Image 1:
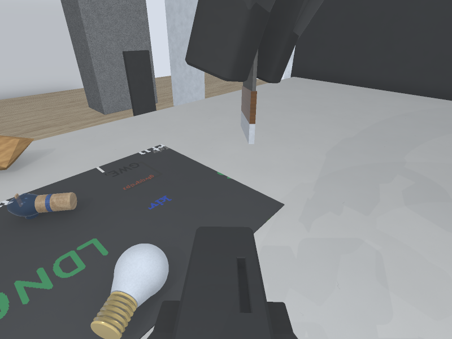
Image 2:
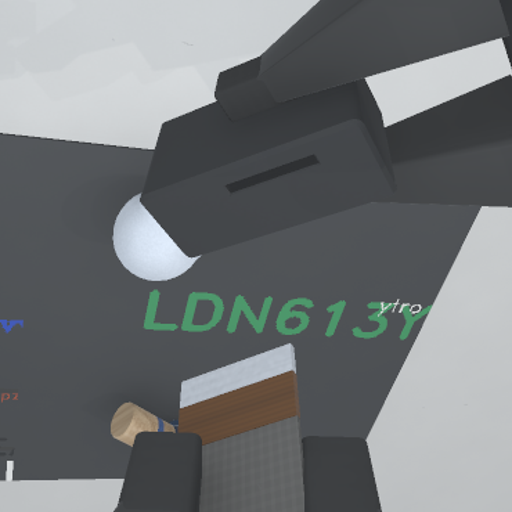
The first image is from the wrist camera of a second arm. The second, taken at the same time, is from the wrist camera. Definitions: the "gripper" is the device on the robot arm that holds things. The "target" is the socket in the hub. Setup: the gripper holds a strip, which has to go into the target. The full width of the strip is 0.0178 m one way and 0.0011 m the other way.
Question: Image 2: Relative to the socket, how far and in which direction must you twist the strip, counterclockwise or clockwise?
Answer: Twist it 2° clockwise.
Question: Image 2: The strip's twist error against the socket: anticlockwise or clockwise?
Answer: The twist error is anticlockwise.
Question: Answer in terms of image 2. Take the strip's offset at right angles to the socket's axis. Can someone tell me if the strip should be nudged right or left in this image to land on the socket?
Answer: It should be nudged right.
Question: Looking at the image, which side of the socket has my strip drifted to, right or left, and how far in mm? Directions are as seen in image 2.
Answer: Left, 4 mm
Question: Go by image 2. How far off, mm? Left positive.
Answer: 4 mm
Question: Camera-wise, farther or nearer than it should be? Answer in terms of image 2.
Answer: Farther
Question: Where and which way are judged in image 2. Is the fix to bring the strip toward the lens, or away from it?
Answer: Toward the lens, 2 mm.
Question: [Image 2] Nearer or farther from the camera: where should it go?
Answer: nearer
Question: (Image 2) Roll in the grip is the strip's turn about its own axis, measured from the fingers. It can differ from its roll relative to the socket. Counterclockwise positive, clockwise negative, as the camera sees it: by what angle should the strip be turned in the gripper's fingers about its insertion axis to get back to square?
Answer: -30°
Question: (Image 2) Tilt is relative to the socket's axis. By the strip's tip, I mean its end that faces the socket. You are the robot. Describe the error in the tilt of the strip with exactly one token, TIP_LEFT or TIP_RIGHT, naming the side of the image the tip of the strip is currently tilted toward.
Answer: TIP_LEFT
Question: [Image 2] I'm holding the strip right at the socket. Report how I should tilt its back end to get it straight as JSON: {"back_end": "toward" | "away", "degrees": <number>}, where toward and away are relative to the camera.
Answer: {"back_end": "away", "degrees": 2}
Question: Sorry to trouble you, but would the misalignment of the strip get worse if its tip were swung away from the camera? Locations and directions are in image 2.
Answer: Yes
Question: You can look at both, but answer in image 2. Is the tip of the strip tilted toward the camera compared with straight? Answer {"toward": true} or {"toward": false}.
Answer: {"toward": false}
